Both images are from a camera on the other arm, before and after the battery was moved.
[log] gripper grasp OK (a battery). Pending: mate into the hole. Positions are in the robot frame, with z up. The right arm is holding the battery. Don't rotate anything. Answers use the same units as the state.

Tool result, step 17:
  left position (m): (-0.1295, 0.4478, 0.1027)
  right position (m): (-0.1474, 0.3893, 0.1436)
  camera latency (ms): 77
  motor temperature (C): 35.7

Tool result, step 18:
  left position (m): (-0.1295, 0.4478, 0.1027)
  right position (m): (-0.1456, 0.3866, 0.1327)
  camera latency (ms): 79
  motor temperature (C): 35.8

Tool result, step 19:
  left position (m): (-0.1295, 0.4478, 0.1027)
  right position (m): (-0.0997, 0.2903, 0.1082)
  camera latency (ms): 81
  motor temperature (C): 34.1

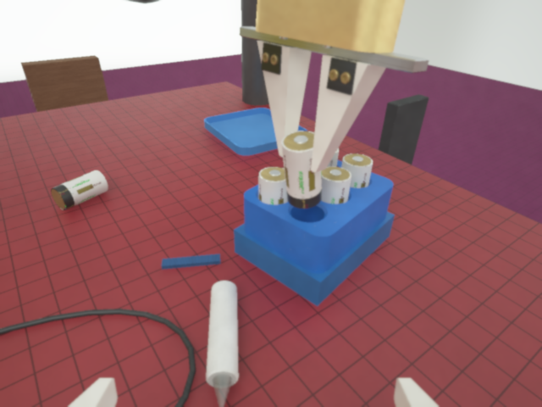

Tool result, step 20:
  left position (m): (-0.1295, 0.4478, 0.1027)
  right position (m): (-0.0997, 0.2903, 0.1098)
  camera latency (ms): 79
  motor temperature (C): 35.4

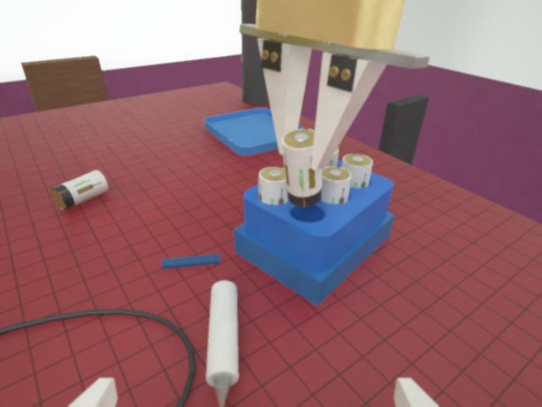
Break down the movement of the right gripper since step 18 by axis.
(0.0459, -0.0963, -0.0229)
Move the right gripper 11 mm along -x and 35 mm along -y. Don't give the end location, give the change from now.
(-0.0110, -0.0350, 0.0000)
